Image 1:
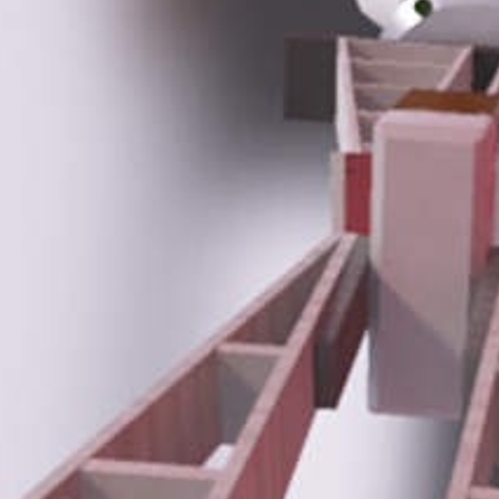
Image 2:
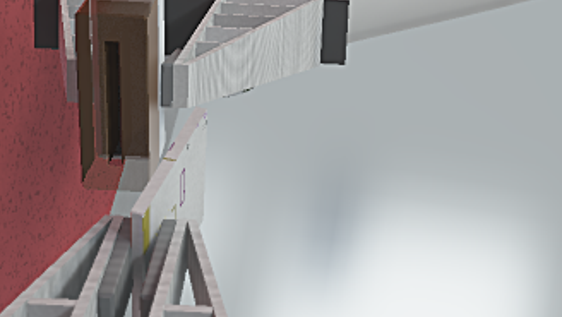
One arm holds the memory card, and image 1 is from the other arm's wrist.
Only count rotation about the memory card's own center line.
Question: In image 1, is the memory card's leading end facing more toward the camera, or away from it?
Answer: toward
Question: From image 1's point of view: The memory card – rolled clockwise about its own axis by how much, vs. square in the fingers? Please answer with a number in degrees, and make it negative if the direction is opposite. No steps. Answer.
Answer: -2
